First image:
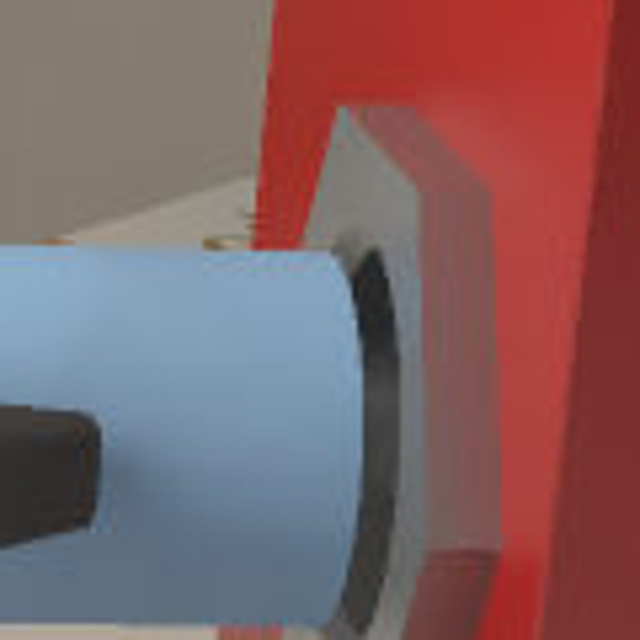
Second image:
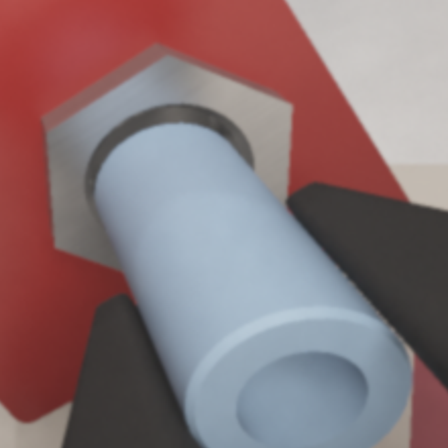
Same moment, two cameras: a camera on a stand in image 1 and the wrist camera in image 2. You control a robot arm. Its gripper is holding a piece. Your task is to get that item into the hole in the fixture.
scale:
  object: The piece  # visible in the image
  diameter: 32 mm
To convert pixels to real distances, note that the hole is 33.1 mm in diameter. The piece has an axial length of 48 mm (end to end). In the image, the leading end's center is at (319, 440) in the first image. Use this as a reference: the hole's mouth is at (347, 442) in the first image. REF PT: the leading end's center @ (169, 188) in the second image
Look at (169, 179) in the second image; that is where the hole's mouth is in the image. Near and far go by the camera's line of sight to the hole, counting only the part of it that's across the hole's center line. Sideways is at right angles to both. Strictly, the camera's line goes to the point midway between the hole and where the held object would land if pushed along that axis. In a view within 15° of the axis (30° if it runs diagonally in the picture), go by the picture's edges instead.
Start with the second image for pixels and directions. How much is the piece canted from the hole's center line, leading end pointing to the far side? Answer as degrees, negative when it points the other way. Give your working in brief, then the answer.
If it were straight, the piece would be seen about 41° from end-on
It's seen about 41° from end-on
Its tail end leans 41 - 41 = 0°
Answer: 0
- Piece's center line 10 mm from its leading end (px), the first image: (205, 438)
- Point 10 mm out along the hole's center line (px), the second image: (188, 208)
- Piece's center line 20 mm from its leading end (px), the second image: (211, 256)
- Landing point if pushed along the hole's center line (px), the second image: (165, 182)
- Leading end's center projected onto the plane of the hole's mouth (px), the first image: (344, 441)
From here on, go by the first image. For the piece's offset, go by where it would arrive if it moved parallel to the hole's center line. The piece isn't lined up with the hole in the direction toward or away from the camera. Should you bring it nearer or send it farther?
Nearer
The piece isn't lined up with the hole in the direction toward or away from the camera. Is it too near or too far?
Too far
